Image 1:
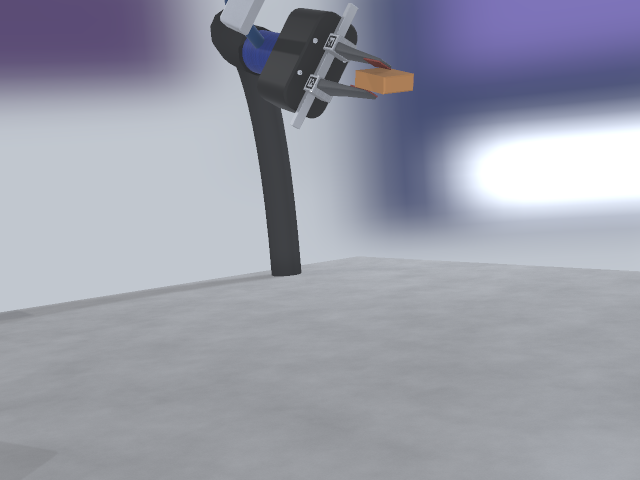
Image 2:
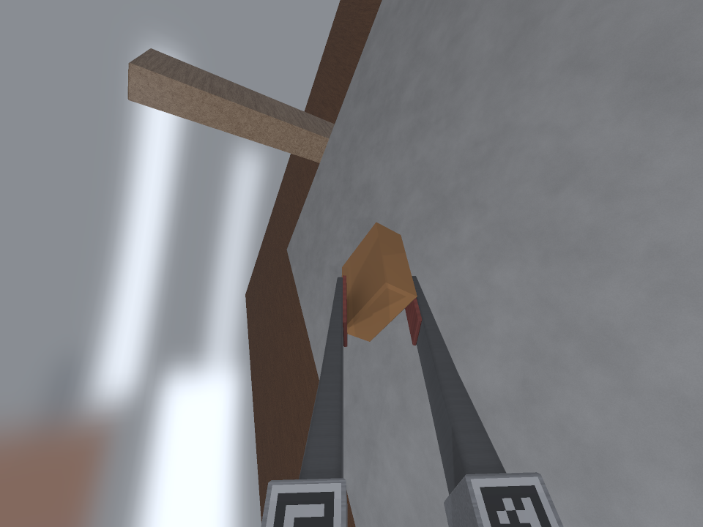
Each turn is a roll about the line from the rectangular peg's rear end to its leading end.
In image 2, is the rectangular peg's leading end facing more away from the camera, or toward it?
away
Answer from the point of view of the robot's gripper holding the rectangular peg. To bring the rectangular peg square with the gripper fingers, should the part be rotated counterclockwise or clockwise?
counterclockwise
